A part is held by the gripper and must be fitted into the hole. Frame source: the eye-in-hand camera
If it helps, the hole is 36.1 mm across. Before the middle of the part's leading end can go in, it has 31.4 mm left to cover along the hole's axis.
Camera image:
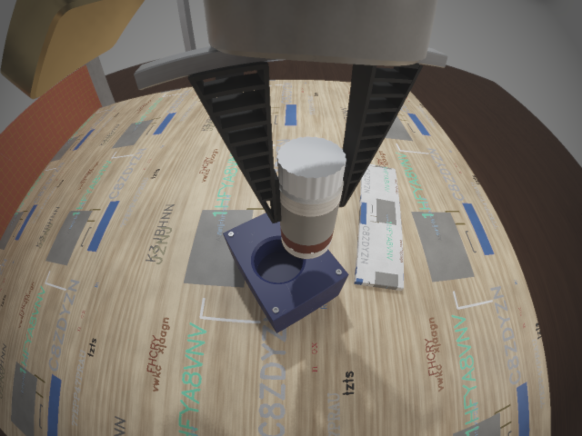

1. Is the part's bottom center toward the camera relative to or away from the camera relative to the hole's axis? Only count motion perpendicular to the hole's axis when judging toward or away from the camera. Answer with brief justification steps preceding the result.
Bottom at [306, 238], hole at [278, 258]
Gap along the axis ≈ 31.4 mm
Pushed straight in, it lands at [304, 262]
Its miss has a component of 3.6 px toward the camera
Scale that way ≈ 1.23 px/mm
Offset = 3.6 / 1.23 = 2.9 mm
So: toward
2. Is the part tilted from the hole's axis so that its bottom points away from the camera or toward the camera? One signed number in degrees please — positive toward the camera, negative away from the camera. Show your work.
Bottom at [306, 238]
50 mm back along its center line: [310, 176]
If it were straight, that would be at [311, 177]
The difference has a component of 0.6 px away from the camera
At about 1.51 px/mm, that's 0.6 / 1.51 = 0.4 mm
Its upper end leans asin(0.4 / 50) = 0° that way
So: 0
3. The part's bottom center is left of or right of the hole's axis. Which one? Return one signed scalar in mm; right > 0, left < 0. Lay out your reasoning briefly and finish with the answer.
Bottom at [306, 238], hole at [278, 258]
Gap along the axis ≈ 31.4 mm
Pushed straight in, it lands at [304, 262]
Its miss has a component of 26.0 px right
Scale that way ≈ 1.39 px/mm
Offset = 26.0 / 1.39 = 18.7 mm
So: +18.7
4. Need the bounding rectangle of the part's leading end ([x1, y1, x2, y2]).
[285, 221, 327, 257]
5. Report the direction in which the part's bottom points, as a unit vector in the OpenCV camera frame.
[0.01, 0.62, 0.79]
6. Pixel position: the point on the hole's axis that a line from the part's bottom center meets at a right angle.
[275, 234]
